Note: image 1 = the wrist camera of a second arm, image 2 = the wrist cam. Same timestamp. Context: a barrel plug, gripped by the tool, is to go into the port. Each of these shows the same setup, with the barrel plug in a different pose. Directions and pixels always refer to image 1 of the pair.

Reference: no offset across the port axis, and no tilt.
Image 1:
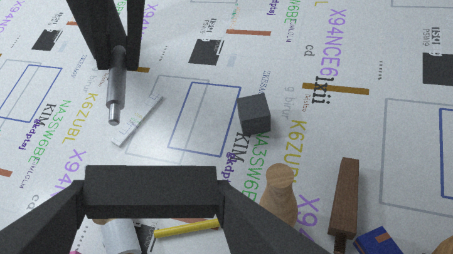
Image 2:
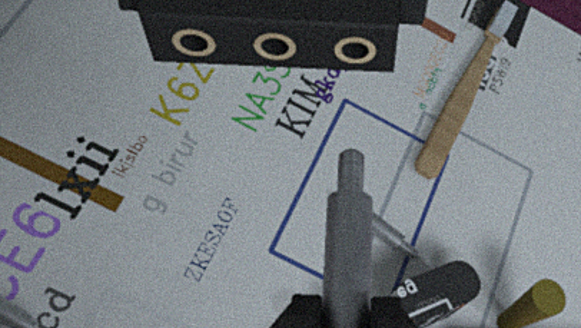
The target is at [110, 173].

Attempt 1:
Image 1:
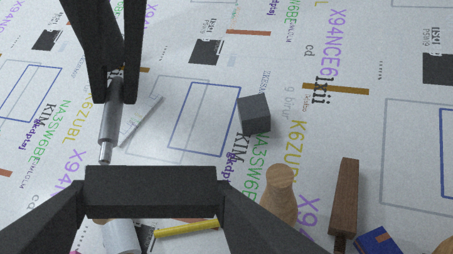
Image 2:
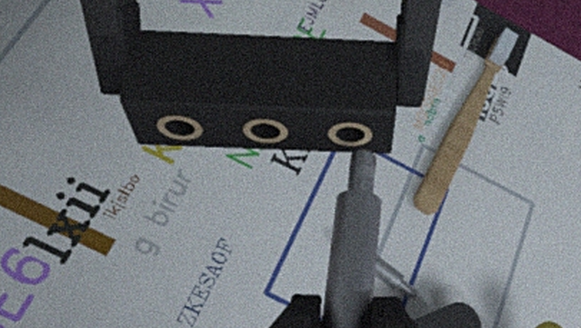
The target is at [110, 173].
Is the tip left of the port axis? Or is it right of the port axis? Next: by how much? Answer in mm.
3.0 mm left
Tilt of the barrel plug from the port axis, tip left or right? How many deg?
4° left
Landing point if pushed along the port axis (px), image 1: [103, 173]
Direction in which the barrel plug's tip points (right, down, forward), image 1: [-0.05, 0.85, -0.52]
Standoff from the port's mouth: 4.6 mm

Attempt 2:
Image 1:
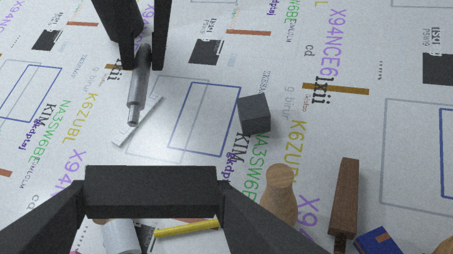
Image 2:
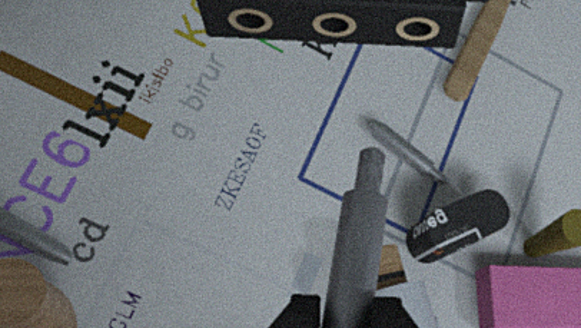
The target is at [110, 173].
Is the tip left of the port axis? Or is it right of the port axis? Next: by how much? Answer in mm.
9.0 mm right
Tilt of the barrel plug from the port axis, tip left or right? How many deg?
6° left
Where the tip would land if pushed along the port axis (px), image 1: [130, 175]
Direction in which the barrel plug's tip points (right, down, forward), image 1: [-0.09, 0.90, -0.43]
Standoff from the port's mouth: 27.5 mm

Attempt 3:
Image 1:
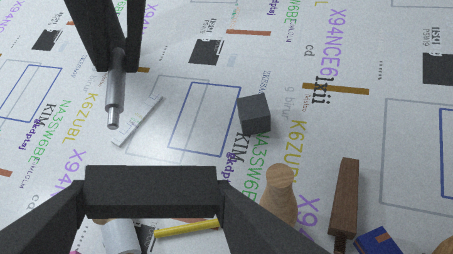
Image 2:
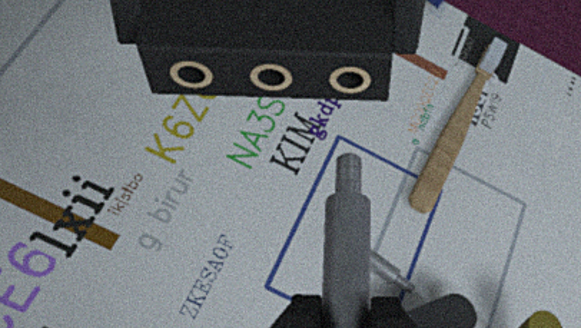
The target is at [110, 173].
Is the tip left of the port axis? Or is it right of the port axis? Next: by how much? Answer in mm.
0.3 mm left
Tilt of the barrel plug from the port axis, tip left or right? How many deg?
0°
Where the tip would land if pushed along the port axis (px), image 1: [109, 170]
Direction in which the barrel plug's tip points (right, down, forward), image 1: [0.02, 0.86, -0.51]
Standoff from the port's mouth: 22.5 mm

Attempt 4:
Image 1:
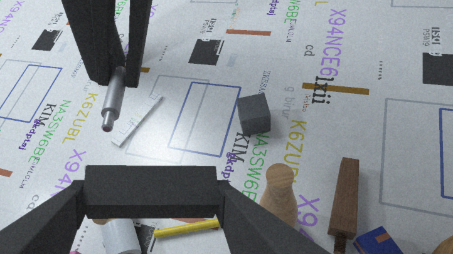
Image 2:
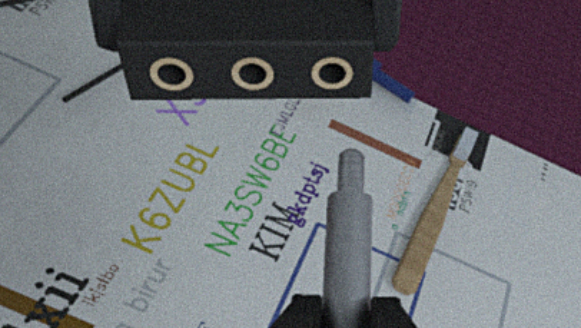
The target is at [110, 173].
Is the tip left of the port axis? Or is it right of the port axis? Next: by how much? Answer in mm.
3.2 mm left
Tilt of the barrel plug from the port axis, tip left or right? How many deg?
6° left
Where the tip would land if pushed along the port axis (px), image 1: [102, 174]
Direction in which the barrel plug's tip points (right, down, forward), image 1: [-0.03, 0.71, -0.70]
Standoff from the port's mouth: 23.9 mm

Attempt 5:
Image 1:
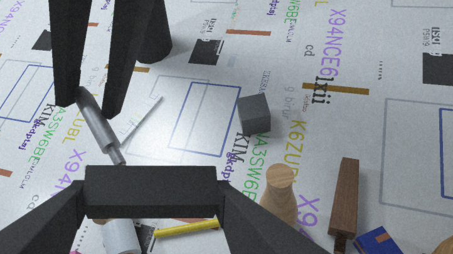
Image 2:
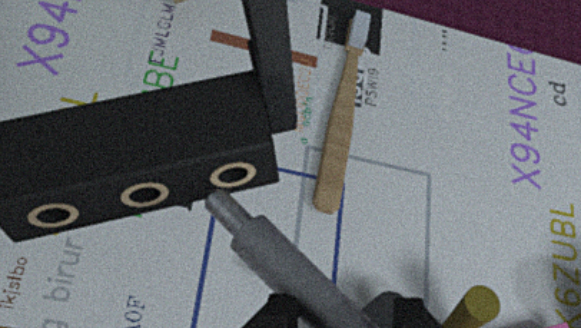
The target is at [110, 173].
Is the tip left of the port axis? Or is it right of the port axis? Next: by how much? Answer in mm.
5.0 mm right
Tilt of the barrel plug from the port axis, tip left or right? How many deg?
28° right
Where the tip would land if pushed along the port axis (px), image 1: [121, 173]
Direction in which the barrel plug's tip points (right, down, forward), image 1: [0.50, 0.76, -0.42]
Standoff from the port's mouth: 3.5 mm
